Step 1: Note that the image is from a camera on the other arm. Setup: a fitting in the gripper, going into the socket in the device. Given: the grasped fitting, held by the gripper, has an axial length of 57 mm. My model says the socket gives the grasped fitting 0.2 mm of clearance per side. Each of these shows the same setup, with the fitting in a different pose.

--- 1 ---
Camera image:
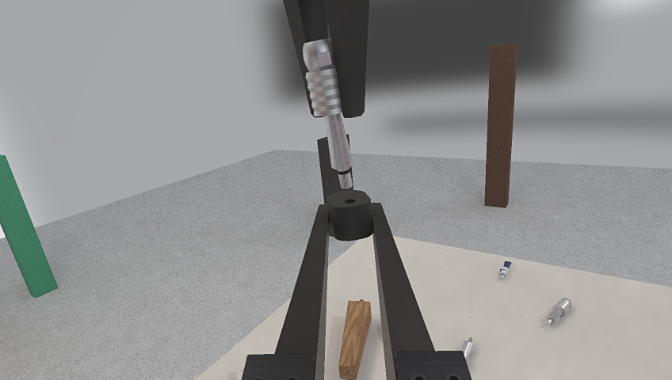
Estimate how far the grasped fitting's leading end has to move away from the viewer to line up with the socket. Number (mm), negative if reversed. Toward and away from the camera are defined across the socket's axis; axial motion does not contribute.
8.6
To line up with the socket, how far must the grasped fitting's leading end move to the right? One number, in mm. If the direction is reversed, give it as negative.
0.8
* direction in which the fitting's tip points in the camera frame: [0.19, 0.91, 0.37]
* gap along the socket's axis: 9.6 mm

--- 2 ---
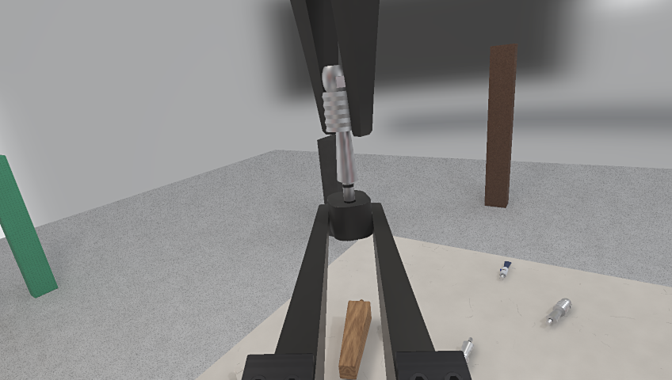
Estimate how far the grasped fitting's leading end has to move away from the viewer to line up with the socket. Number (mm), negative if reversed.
-0.1
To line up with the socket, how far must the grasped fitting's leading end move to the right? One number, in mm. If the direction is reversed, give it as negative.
0.1
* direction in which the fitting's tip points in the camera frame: [0.10, 0.95, 0.30]
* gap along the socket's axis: 0.7 mm

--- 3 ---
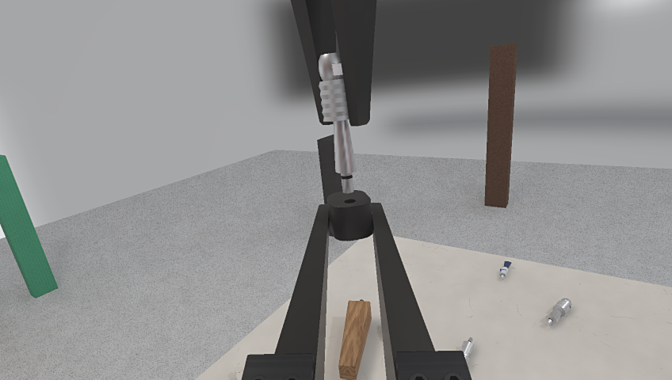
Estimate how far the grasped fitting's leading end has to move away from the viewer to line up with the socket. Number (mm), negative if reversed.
1.7
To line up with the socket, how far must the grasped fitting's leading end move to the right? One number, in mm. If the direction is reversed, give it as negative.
0.3
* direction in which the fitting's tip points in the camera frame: [0.11, 0.96, 0.27]
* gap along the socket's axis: 5.0 mm

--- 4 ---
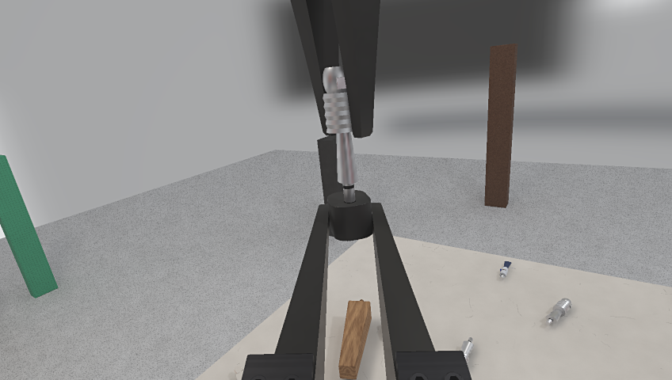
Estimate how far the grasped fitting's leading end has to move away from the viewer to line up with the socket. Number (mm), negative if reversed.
0.0
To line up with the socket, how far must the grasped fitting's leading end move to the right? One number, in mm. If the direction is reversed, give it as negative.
0.0
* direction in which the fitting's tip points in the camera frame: [0.10, 0.95, 0.30]
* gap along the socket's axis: 0.2 mm
